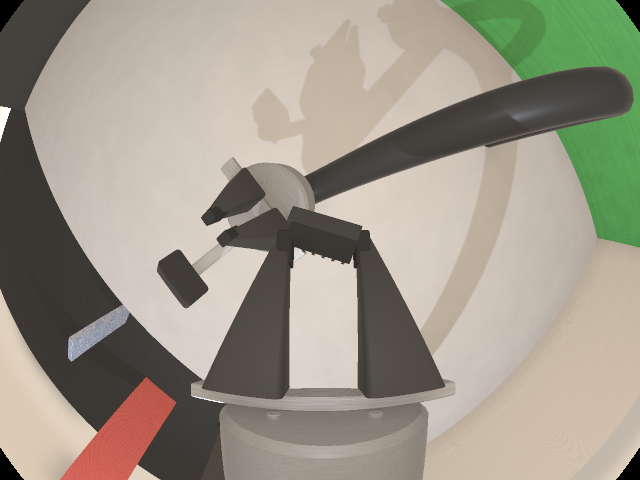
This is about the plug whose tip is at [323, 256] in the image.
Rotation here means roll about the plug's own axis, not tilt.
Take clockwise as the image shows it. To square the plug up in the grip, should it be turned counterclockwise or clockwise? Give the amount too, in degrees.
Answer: 18° counterclockwise

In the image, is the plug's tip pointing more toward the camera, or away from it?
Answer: away

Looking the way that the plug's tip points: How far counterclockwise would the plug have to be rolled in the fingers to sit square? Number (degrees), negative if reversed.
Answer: 18

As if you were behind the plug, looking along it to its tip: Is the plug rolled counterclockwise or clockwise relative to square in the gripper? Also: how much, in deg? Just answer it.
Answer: 18° clockwise

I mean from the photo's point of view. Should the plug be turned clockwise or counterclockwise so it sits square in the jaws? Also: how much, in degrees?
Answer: 18° counterclockwise
